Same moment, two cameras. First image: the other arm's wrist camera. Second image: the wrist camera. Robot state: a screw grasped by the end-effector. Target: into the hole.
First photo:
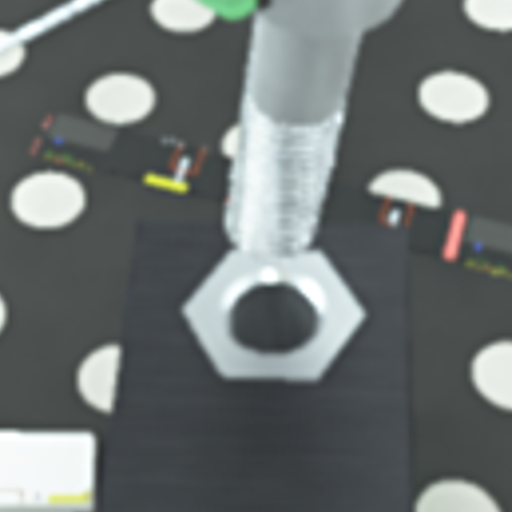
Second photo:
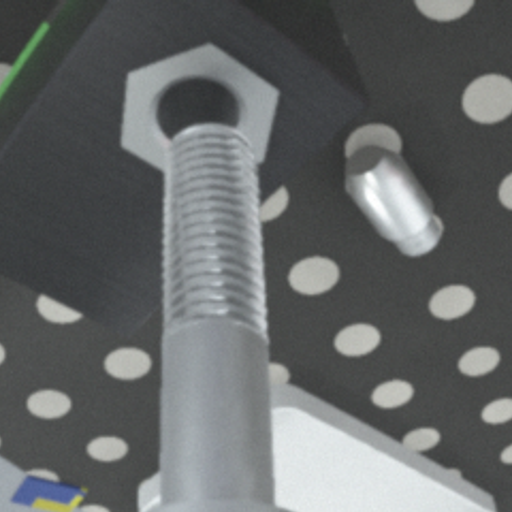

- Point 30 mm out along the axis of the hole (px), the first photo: [267, 203]
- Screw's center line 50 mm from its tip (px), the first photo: [301, 59]
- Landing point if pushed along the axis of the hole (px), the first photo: [273, 296]
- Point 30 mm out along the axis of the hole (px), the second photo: [199, 197]
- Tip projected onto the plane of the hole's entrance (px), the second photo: [209, 105]
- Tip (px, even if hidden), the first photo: [270, 226]
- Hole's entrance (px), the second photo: [198, 117]

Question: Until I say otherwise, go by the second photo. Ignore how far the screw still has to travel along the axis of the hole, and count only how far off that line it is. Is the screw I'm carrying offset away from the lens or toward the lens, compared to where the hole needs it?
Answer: It's offset toward the lens.

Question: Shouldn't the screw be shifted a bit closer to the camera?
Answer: No
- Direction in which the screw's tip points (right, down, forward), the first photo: [-0.04, 0.60, 0.80]

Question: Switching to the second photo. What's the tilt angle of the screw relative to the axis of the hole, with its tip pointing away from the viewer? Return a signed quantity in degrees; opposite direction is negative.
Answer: -13

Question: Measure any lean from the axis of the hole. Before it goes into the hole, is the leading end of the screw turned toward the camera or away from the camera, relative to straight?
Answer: toward
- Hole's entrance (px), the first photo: [273, 312]
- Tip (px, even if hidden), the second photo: [210, 153]

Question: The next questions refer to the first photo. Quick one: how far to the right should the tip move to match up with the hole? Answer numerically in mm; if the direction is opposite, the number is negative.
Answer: -0.2
